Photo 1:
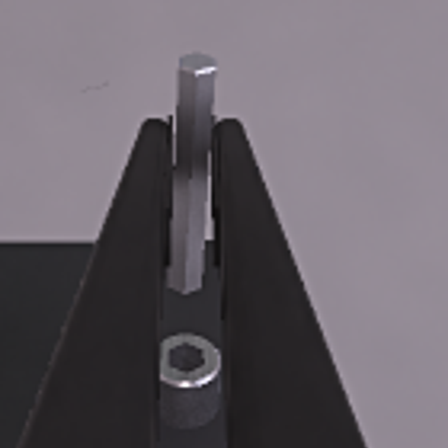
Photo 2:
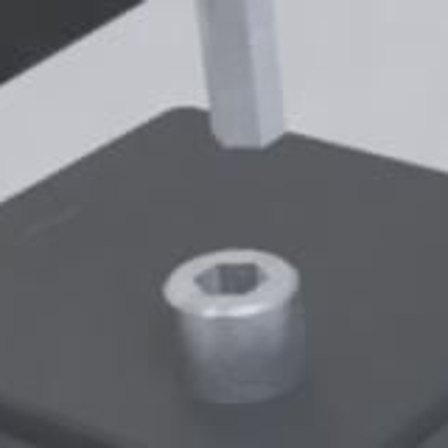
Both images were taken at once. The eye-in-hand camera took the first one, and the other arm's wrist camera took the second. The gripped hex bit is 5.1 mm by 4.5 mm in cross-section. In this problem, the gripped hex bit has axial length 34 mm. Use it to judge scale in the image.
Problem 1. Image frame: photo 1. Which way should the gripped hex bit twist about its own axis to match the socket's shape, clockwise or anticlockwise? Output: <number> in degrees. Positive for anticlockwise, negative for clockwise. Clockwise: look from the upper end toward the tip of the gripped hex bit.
3
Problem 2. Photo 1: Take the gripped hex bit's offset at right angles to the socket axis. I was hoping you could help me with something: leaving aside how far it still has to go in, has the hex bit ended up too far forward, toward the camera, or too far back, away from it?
back
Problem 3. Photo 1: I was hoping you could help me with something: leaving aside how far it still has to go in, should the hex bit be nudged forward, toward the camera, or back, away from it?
forward
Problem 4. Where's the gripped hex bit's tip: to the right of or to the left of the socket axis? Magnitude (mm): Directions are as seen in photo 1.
0.4 mm left
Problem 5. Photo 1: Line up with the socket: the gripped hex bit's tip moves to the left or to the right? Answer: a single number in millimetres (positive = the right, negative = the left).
0.4
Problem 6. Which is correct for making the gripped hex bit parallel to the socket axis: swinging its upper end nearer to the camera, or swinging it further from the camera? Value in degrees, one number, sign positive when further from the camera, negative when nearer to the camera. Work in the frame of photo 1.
3
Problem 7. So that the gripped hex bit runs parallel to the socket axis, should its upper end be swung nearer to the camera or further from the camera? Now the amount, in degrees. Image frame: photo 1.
3° further
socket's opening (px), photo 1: x=185, y=357
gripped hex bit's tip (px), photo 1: x=184, y=282
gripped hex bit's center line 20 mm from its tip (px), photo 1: x=191, y=155
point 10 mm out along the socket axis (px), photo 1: x=187, y=295
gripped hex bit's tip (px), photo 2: x=249, y=136
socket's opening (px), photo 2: x=230, y=278
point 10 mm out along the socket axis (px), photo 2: x=215, y=143
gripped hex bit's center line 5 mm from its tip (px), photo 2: x=241, y=66
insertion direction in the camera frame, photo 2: [0.04, 0.79, 0.61]
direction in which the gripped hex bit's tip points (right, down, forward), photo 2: [0.05, 0.76, 0.65]
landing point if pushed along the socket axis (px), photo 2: x=262, y=256
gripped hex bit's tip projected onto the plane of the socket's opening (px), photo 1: x=183, y=337
